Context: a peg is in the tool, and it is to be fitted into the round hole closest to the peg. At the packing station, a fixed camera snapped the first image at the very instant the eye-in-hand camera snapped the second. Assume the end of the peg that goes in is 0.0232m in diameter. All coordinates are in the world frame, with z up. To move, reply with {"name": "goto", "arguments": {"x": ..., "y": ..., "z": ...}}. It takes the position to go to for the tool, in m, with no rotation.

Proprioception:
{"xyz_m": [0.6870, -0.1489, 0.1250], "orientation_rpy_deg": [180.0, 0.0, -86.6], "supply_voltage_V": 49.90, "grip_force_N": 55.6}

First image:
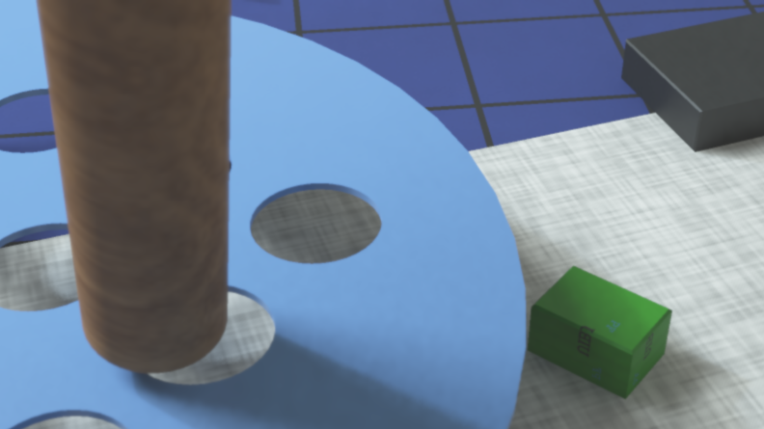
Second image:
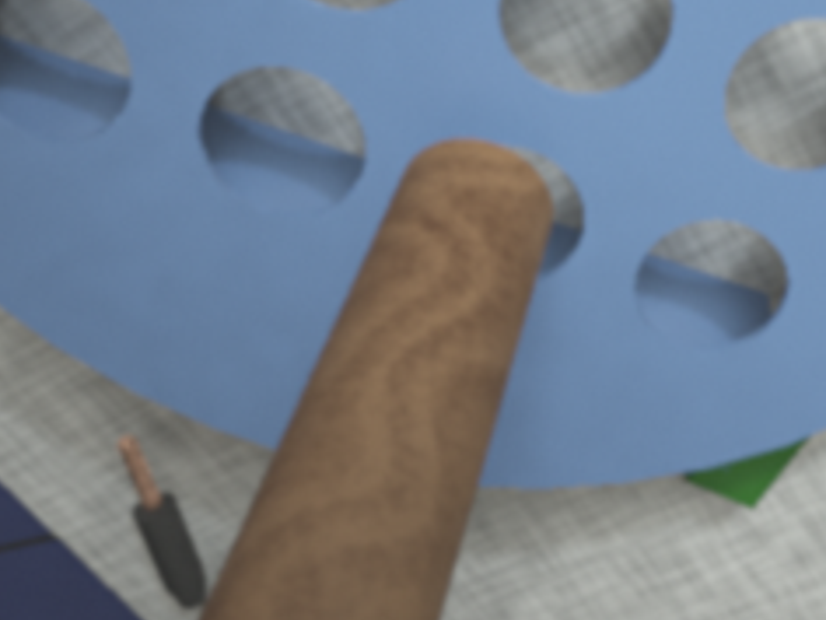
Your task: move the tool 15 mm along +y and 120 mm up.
{"name": "goto", "arguments": {"x": 0.6870, "y": -0.1339, "z": 0.2450}}
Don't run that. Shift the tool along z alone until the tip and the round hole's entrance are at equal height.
{"name": "goto", "arguments": {"x": 0.6870, "y": -0.1489, "z": 0.1207}}
